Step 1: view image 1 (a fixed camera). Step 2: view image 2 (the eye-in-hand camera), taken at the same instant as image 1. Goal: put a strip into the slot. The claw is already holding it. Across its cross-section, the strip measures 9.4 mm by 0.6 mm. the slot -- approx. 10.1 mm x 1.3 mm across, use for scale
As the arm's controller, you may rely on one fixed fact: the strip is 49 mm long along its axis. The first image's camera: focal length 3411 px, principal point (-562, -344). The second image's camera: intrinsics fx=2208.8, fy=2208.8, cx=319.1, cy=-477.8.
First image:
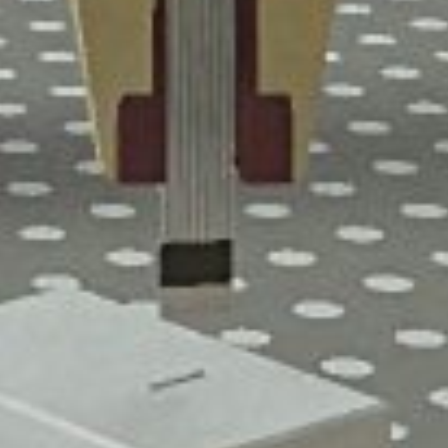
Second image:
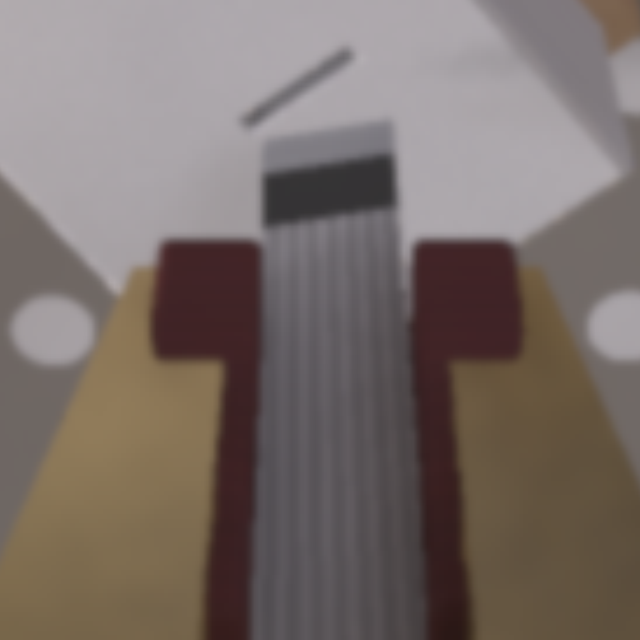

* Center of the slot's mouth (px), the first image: (179, 379)
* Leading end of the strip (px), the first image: (195, 314)
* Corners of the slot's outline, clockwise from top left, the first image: (147, 386), (204, 370), (211, 373), (154, 389)
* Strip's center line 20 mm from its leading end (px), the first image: (197, 166)
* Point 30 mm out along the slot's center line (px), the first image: (180, 155)
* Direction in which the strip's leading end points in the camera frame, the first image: [0.02, 0.99, 0.15]
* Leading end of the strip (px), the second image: (328, 132)
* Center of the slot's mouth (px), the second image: (299, 90)
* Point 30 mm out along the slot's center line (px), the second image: (294, 359)
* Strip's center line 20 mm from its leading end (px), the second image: (332, 319)
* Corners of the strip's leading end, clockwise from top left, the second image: (262, 139), (392, 118), (393, 125), (264, 146)
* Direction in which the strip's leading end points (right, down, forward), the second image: [-0.01, -0.33, 0.94]
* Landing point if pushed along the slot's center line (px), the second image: (327, 69)
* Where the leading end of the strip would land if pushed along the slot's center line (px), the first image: (194, 375)
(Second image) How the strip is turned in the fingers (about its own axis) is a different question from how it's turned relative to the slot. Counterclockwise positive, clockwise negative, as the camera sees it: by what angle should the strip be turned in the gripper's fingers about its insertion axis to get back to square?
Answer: -10°
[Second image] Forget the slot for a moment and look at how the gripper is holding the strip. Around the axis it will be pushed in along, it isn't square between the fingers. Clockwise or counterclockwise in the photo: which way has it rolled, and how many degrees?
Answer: counterclockwise, 10 degrees
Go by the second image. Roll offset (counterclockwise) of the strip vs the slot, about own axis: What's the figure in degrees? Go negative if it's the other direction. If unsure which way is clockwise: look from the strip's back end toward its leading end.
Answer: -28
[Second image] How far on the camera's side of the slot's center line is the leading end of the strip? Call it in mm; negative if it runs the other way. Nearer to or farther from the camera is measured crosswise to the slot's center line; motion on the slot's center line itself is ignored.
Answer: +1.8
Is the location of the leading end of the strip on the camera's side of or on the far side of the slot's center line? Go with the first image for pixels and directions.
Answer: Far side
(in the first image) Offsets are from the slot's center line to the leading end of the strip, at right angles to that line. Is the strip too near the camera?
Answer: No
